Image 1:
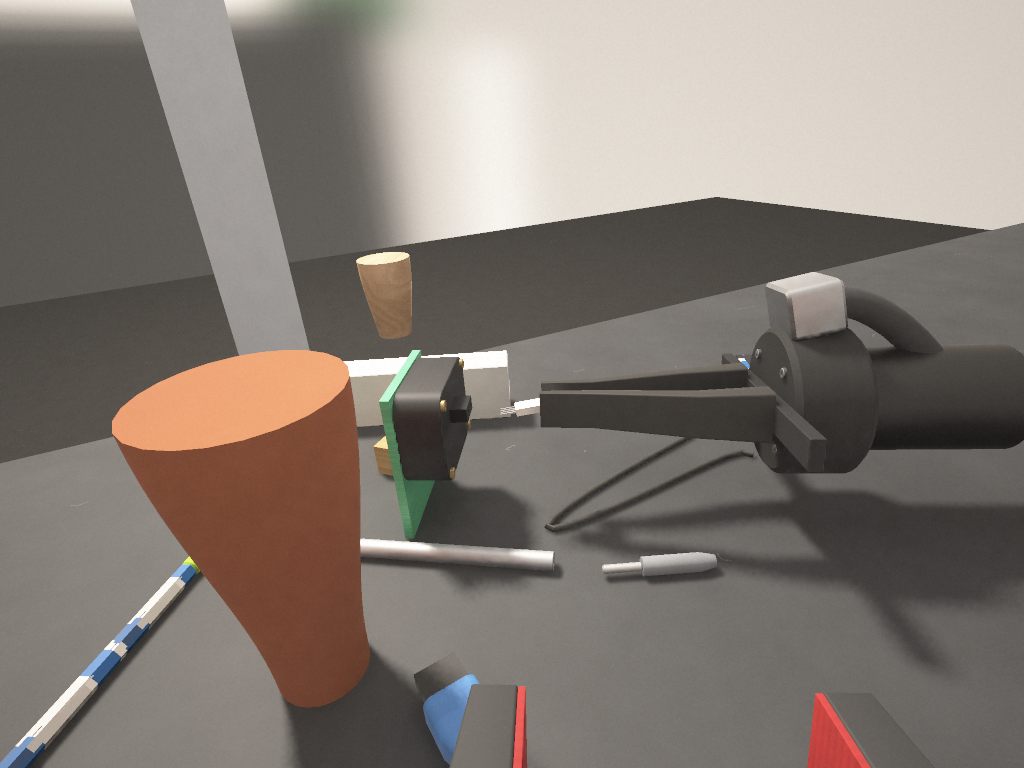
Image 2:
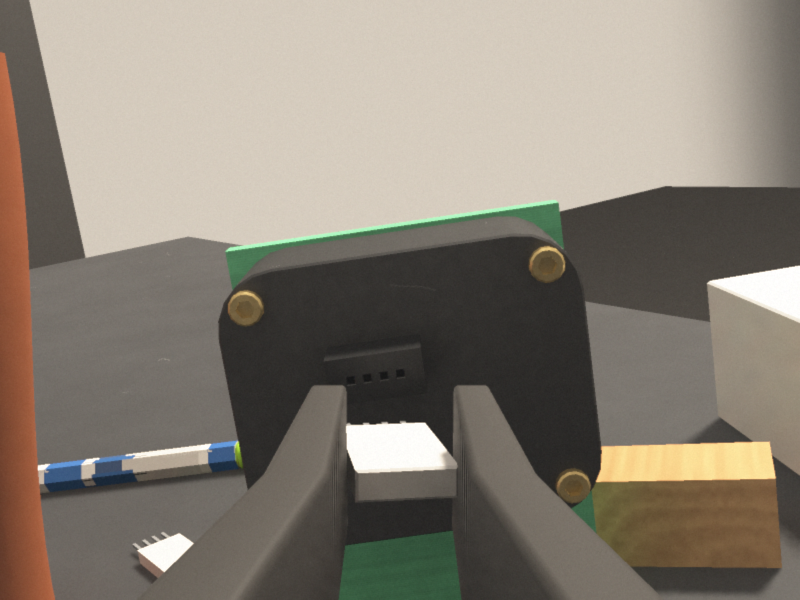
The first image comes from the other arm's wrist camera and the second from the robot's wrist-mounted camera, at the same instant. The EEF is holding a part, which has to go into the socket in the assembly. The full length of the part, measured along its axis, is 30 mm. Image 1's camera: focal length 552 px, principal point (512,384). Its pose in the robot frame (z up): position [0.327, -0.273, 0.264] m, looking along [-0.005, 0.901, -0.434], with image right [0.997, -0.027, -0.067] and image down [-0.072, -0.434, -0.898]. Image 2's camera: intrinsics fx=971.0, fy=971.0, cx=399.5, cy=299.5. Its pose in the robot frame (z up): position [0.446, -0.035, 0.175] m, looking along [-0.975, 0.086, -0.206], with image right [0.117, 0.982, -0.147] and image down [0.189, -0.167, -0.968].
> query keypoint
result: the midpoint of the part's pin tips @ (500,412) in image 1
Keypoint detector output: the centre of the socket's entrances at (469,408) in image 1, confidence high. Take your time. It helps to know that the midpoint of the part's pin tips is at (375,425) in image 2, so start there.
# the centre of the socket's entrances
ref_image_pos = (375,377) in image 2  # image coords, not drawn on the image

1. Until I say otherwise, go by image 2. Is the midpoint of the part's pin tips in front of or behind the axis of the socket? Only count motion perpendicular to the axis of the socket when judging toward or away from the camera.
Behind
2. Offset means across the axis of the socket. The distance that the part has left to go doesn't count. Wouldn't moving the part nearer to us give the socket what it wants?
Yes
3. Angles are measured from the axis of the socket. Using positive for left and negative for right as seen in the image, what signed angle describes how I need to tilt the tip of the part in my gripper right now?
-7°
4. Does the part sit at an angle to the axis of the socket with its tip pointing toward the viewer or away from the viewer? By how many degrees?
8° away
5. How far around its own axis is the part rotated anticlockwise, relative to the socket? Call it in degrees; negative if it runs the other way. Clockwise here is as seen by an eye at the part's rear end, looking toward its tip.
-8
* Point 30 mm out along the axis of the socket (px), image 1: (529,407)
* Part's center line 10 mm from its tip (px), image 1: (520,408)
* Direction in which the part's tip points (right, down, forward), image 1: [-0.98, 0.18, 0.01]
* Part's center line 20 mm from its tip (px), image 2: (394,461)
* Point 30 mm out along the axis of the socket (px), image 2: (369,447)
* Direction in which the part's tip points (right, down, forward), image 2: [-0.14, -0.08, 0.99]
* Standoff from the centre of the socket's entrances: 16 mm
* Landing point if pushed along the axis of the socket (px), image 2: (377,391)
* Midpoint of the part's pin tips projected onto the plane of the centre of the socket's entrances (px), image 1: (469,412)
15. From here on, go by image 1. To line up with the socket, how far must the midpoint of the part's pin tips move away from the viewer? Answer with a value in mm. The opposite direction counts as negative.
-1
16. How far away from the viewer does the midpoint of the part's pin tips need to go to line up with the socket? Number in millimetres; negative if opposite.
-1
